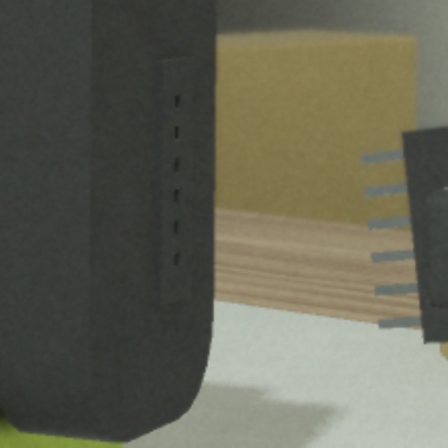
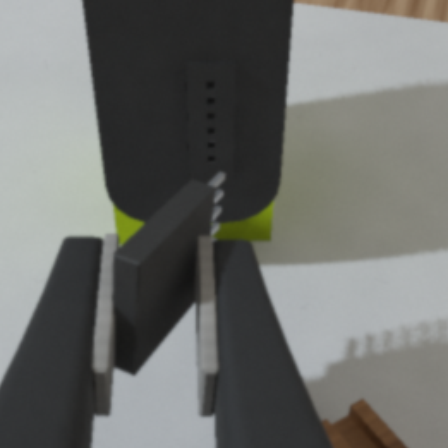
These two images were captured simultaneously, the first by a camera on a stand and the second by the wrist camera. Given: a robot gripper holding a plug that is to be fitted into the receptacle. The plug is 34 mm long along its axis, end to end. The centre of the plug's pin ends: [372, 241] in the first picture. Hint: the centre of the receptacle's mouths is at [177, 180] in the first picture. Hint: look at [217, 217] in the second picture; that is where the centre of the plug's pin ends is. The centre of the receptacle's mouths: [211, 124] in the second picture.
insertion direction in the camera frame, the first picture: [-0.87, -0.01, 0.49]
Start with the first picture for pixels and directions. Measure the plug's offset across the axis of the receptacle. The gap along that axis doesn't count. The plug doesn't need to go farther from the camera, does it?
No, it doesn't.
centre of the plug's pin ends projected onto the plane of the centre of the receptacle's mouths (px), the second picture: [213, 145]
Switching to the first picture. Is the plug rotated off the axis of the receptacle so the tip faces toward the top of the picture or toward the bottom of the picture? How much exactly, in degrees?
down, 7°
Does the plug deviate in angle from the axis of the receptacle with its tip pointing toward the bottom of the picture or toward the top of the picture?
down
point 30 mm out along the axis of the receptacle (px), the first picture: [446, 197]
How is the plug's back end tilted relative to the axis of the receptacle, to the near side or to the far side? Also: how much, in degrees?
near side, 28°
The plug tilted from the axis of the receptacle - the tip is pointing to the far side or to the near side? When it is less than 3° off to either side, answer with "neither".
far side
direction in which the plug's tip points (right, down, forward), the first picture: [-0.54, 0.16, 0.82]
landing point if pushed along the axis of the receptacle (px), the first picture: [178, 227]
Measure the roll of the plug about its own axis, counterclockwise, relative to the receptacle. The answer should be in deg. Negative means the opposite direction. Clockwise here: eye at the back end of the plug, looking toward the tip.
-4
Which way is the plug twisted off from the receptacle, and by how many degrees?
Clockwise, 4°
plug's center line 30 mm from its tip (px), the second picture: [135, 305]
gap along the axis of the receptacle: 22 mm
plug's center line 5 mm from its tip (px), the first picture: [407, 238]
